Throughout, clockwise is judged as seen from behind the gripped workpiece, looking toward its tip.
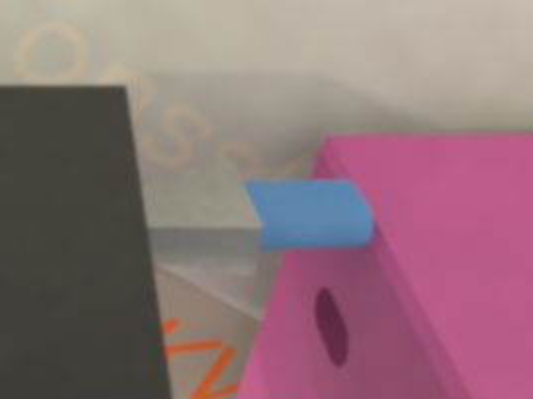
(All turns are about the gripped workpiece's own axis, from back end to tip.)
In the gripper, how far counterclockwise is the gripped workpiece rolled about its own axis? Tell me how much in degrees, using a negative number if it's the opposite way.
15
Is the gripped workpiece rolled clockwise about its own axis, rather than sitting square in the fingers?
No
